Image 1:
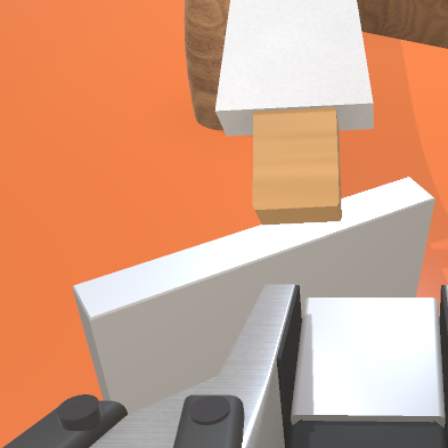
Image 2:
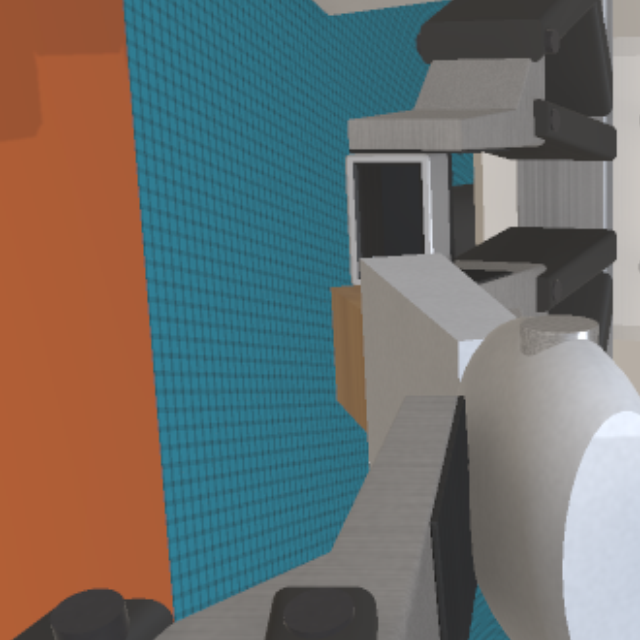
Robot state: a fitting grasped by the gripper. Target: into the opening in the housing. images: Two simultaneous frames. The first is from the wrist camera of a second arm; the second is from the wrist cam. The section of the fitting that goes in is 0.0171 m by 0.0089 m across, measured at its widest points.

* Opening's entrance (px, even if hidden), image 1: [371, 322]
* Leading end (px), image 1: [298, 215]
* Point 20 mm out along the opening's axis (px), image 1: [374, 242]
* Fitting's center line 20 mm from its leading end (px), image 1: [297, 127]
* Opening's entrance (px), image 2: [389, 221]
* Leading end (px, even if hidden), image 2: [362, 340]
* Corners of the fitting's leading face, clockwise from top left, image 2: [331, 289], [388, 284], [392, 389], [336, 395]
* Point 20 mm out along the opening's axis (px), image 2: [365, 232]
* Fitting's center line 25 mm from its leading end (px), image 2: [412, 382]
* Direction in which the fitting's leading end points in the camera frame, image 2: [-0.45, -0.24, 0.86]
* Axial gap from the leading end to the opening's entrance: 27.3 mm
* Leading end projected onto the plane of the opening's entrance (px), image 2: [394, 311]
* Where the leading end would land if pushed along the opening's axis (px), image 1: [283, 321]

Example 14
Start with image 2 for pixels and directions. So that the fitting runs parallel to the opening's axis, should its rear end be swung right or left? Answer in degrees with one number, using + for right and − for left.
-26

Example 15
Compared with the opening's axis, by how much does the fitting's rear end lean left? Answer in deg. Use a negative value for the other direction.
-26

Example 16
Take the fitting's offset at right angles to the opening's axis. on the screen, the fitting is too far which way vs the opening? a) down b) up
a

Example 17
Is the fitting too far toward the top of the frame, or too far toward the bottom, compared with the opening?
Too far toward the bottom

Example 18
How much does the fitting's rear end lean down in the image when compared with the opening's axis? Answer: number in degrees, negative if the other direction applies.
3

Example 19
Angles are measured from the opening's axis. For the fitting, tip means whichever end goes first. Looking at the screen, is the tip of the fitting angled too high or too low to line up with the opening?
Too high

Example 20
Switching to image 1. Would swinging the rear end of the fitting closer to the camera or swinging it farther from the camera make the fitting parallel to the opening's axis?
Farther

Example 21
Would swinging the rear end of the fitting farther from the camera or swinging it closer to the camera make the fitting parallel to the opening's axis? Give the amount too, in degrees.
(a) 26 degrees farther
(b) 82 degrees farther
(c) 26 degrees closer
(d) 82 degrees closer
a
